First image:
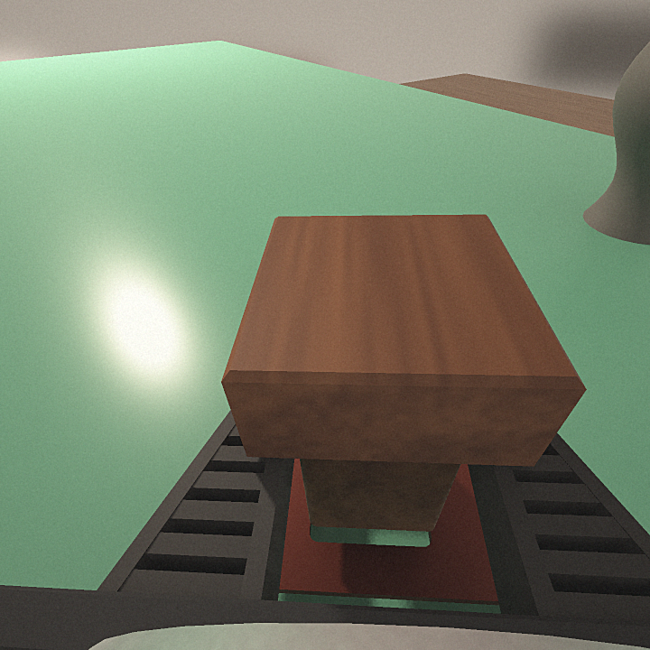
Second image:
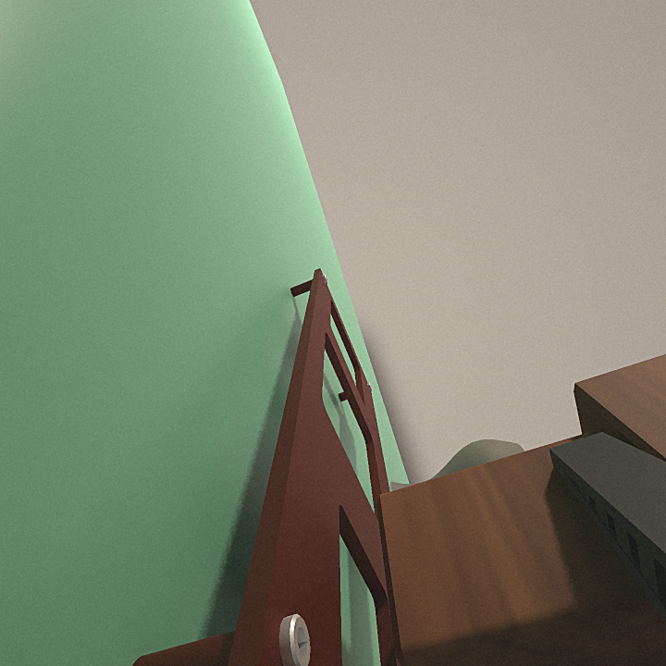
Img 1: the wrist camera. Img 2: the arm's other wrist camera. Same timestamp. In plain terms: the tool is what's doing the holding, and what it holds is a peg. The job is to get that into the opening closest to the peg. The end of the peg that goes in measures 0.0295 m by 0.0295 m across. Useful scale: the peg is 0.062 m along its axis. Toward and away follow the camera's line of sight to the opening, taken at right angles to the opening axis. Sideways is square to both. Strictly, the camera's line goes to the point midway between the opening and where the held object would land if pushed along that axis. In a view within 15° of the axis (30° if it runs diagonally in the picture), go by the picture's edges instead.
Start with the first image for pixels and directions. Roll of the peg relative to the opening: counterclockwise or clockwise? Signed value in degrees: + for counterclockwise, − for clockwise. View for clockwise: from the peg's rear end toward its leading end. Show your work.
Across its leading end, its midline runs from [318, 469] to [421, 472]
Matched to the opening, that would run from [318, 469] to [421, 472]
So it's rolled about 0°
Final answer: 0

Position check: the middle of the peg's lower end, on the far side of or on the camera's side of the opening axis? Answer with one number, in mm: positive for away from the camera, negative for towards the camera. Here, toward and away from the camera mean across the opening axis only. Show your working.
The first image: leading end at [369, 470], opening at [368, 483]
The second image: leading end at [408, 614], opening at [371, 625]
Let g be the gap along the axis, d the offset away from the first image's camera, and s the offset to the right in the first image
s ≈ 0.1 mm
In the first image it looks 3.2 mm out along the axis: 0.43 g + 0.9 d = 3.2
In the second image it looks 6.9 mm out along the axis: 0.97 g + 0.15 d + 0.19 s = 6.9
Solving: g = 7.1 mm, d = 0.2 mm
Final answer: 0.2

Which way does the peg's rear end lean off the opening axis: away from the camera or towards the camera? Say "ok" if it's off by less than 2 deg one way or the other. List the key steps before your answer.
Leading end at [369, 470]
50 mm back along its center line: [381, 333]
If it were straight, that would be at [380, 331]
The difference has a component of 1.6 px towards the camera
At about 3.88 px/mm, that's 1.6 / 3.88 = 0.4 mm
Its rear end leans asin(0.4 / 50) = 0° that way
Final answer: ok

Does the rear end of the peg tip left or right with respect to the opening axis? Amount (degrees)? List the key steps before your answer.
Leading end at [369, 470]
50 mm back along its center line: [381, 333]
If it were straight, that would be at [380, 331]
The difference has a component of 1.5 px right
At about 5.77 px/mm, that's 1.5 / 5.77 = 0.3 mm
Its rear end leans asin(0.3 / 50) = 0° that way
Final answer: 0 deg

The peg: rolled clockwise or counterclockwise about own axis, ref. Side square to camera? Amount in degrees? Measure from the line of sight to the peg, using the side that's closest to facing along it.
counterclockwise, 7 deg

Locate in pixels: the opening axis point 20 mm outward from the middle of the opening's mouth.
[371, 445]

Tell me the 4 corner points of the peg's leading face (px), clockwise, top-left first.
[321, 424], [415, 427], [429, 528], [314, 523]

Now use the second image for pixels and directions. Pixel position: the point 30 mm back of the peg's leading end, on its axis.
[580, 571]

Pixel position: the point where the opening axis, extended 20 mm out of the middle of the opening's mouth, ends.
[480, 596]

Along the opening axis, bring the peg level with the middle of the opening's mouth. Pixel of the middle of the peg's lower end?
[371, 624]

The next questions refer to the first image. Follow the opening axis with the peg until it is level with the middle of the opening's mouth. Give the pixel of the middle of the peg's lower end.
[368, 483]
